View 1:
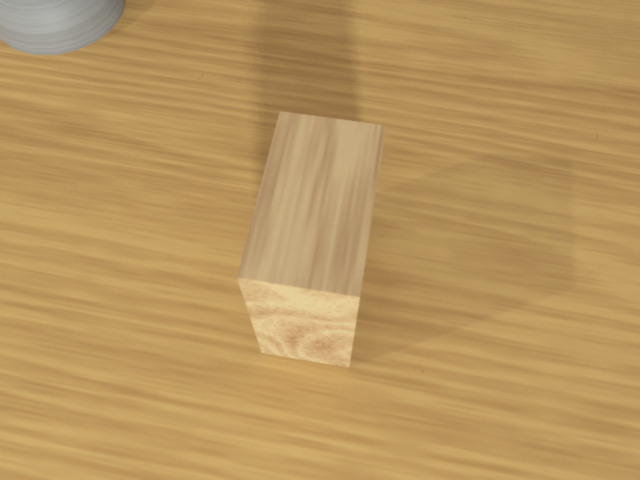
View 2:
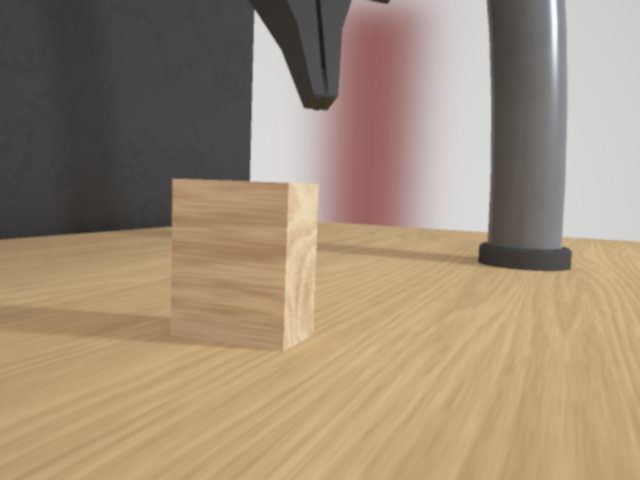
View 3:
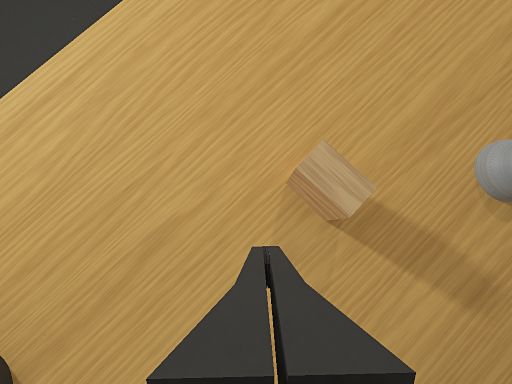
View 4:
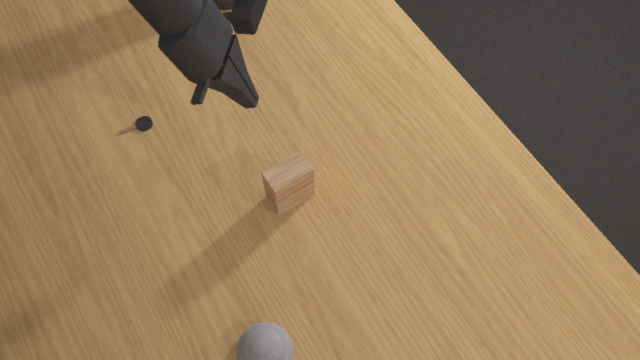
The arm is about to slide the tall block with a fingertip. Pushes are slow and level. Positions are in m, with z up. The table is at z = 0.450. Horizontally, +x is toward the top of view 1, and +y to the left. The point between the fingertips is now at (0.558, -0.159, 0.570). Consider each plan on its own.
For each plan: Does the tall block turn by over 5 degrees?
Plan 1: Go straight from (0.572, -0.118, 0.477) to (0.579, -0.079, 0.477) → Yes.
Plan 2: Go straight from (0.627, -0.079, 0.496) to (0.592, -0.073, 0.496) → Yes.
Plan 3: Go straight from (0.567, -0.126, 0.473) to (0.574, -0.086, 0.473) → No.
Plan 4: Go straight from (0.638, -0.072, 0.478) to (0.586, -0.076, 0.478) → No.
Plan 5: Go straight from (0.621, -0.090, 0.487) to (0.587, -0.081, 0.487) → No.
